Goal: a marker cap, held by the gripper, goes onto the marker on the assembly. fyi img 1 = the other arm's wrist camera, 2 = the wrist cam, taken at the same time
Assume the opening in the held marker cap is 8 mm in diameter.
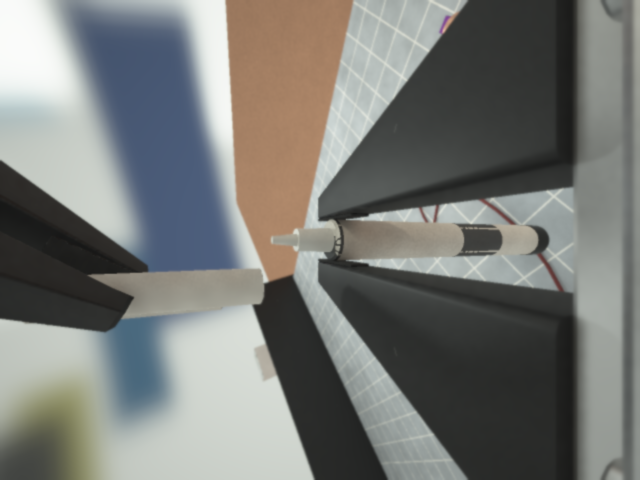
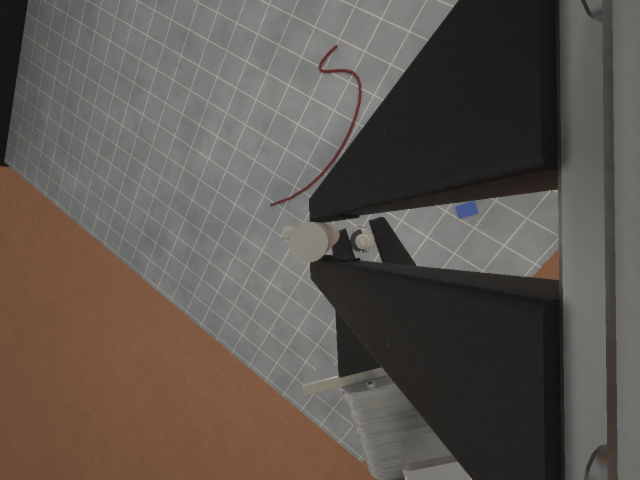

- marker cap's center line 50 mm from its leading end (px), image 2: (308, 242)
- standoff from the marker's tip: 0.14 cm
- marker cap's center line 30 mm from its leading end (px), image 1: (139, 293)
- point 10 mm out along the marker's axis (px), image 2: (364, 245)
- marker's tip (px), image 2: (363, 243)
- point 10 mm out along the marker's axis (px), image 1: (232, 240)
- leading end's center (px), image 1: (260, 285)
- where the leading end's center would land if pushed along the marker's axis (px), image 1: (265, 285)
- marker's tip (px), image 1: (272, 240)
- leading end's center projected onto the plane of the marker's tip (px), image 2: (327, 234)
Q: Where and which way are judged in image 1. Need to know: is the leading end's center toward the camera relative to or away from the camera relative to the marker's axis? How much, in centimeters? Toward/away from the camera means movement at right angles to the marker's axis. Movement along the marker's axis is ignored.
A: away, 0.95 cm
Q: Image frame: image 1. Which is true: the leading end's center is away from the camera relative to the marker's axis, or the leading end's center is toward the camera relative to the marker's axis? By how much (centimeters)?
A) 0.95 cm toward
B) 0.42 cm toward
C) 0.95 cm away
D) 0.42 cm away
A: C
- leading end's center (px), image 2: (327, 234)
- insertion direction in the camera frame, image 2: [0.13, -0.06, 0.99]
